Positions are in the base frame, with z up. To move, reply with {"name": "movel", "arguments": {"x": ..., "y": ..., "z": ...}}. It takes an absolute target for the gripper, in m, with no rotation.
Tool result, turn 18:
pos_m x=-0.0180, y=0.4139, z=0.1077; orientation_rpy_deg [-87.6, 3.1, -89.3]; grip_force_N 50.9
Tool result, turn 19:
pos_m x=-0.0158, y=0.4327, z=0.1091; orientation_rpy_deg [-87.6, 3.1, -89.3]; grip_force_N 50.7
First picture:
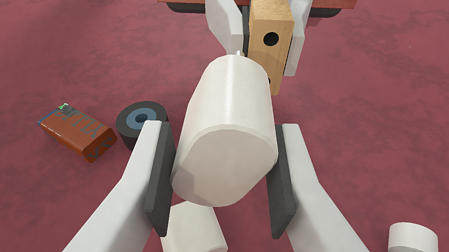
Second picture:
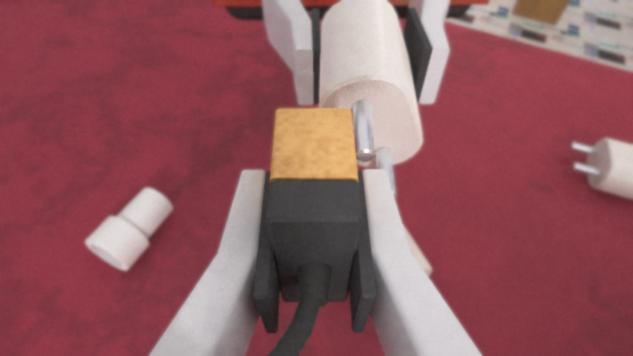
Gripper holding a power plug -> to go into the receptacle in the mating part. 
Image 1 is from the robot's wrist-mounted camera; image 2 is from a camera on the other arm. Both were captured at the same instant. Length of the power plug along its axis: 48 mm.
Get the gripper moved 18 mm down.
{"name": "movel", "arguments": {"x": -0.0158, "y": 0.4327, "z": 0.0911}}
